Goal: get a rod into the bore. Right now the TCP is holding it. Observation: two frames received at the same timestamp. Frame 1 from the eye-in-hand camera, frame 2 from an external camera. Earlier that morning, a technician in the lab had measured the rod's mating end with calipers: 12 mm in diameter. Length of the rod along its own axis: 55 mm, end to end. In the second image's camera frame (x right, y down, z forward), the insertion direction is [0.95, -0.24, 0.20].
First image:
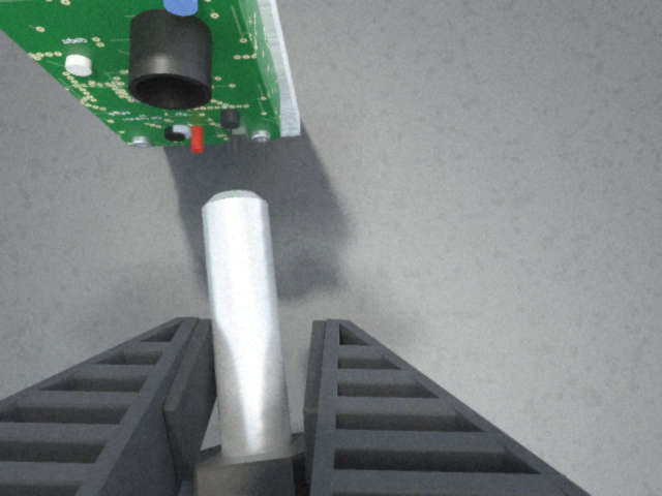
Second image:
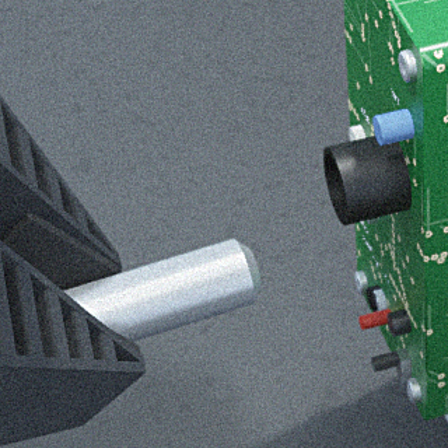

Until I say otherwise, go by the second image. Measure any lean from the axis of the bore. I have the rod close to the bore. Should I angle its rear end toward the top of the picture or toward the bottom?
Top
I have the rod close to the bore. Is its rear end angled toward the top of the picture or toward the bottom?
Bottom
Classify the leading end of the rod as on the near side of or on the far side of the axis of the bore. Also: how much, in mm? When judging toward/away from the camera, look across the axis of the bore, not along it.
near side, 4.4 mm
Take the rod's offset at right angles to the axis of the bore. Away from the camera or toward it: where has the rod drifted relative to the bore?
Toward it
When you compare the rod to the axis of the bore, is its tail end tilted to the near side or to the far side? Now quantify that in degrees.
near side, 3°
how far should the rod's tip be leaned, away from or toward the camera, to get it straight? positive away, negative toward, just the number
-3°
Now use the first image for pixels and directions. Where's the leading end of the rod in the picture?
(234, 196)
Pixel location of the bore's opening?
(170, 93)
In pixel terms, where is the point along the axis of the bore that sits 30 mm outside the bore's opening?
(168, 255)
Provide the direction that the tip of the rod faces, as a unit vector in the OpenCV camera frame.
[-0.12, -0.98, 0.18]
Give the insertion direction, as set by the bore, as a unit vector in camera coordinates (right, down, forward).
[-0.04, -0.98, 0.18]
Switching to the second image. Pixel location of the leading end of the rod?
(253, 268)
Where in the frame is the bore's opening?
(335, 186)
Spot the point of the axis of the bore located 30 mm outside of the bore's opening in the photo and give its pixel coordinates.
(174, 225)
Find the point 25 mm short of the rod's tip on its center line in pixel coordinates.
(116, 311)
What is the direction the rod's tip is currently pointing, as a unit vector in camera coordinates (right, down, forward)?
[0.92, -0.29, 0.26]
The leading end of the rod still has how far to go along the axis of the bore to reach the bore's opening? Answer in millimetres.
18.8 mm
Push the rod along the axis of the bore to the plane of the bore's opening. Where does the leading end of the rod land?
(354, 242)
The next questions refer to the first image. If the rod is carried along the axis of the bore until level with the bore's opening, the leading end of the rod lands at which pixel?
(233, 102)
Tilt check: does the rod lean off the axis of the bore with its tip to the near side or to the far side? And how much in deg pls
far side, 1°
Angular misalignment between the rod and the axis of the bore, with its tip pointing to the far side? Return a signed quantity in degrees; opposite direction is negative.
1
